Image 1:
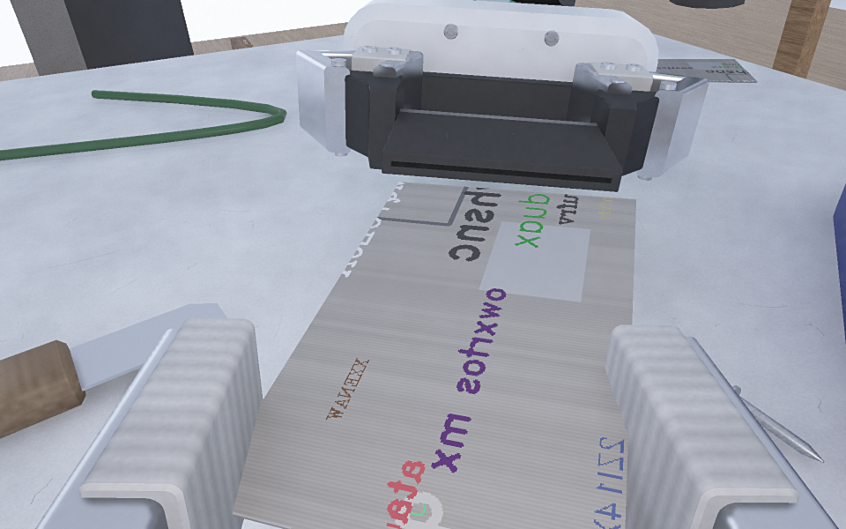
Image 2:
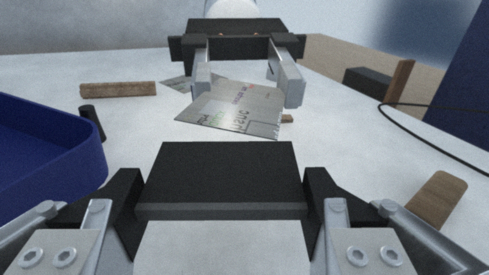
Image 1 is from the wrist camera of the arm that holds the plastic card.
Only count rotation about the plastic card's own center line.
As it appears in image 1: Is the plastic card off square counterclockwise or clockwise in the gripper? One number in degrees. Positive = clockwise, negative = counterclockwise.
-7
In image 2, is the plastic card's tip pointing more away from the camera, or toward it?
Toward
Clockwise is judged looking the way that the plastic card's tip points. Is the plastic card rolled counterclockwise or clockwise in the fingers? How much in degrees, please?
Counterclockwise, 7°
